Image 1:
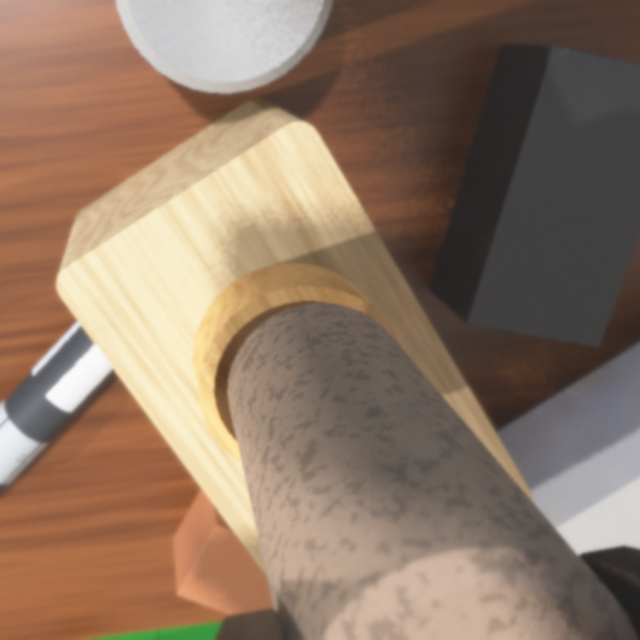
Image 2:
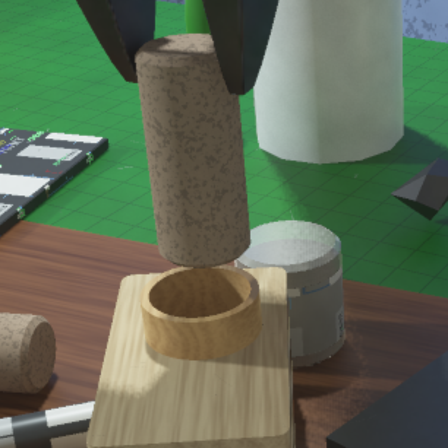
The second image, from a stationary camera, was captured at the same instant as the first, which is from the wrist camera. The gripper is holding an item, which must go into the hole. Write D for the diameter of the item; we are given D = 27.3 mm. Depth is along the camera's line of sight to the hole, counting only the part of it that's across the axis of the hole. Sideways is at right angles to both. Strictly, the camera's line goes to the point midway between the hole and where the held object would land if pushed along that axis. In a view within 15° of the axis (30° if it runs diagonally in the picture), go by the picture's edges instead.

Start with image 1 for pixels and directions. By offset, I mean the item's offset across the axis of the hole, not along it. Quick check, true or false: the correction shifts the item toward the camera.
False
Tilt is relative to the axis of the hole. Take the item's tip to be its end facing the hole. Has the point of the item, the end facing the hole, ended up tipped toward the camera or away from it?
Away from it
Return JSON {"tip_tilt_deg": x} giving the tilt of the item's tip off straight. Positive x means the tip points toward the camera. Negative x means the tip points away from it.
{"tip_tilt_deg": -2}
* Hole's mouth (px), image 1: (302, 385)
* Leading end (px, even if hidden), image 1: (314, 383)
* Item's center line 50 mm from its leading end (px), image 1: (425, 606)
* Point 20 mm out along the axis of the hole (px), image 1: (331, 446)
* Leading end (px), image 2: (205, 251)
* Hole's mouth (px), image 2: (199, 291)
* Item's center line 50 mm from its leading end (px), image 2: (189, 89)
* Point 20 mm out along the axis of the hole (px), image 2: (193, 232)
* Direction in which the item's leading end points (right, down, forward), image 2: [0.03, 0.89, 0.46]
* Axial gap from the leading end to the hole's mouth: 11.0 mm
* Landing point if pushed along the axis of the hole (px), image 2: (208, 282)
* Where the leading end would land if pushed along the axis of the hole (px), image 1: (299, 354)
